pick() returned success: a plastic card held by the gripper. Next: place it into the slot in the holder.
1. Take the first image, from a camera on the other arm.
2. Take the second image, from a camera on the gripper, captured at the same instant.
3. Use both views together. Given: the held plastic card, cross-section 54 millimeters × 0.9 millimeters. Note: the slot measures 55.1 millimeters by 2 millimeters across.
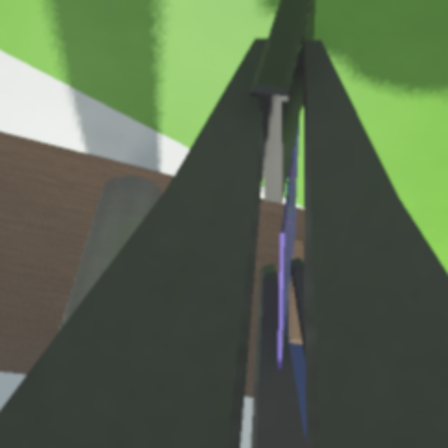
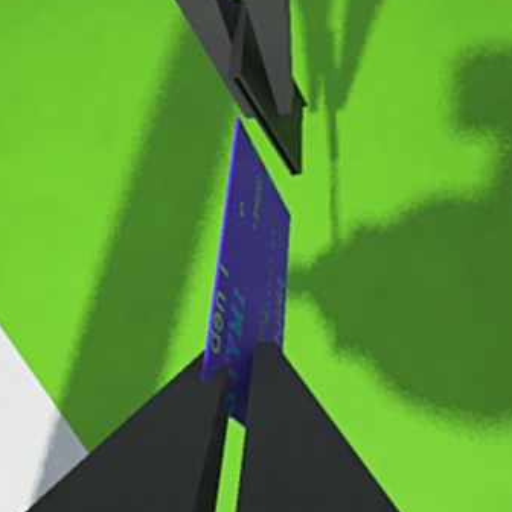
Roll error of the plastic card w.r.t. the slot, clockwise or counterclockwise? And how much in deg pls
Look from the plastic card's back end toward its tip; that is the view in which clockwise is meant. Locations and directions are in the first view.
4° clockwise

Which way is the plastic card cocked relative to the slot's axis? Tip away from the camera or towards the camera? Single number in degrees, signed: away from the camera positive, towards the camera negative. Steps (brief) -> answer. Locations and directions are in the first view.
Tip at (292, 153)
50 mm back along its center line: (289, 245)
If it were straight, that would be at (291, 239)
The difference has a component of 6.7 px towards the camera
At about 2.61 px/mm, that's 6.7 / 2.61 = 2.6 mm
Its back end leans asin(2.6 / 50) = 3° that way, so its tip points away from the camera
So: 3

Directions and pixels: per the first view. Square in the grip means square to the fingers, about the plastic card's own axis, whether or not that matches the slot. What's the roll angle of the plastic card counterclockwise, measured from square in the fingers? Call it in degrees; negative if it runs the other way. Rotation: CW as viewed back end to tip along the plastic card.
19

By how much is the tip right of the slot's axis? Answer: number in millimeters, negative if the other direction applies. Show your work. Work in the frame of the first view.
Tip at (292, 153), slot at (292, 113)
Gap along the axis ≈ 17.8 mm
Pushed straight in, it lands at (292, 113)
Its miss has a component of 0.0 px left
Scale that way ≈ 3.5 px/mm
Offset = 0.0 / 3.5 = 0.0 mm
So: 0.0
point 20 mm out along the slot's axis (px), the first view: (292, 157)
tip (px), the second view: (266, 170)
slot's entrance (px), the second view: (268, 130)
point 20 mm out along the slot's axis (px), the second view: (266, 176)
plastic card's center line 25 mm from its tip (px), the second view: (261, 231)
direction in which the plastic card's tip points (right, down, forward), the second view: [0.05, -0.83, 0.55]
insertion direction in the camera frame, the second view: [0.02, -0.86, 0.51]
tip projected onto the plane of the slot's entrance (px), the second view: (268, 130)

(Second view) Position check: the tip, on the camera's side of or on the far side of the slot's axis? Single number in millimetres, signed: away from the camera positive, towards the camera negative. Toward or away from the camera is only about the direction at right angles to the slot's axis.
-0.1
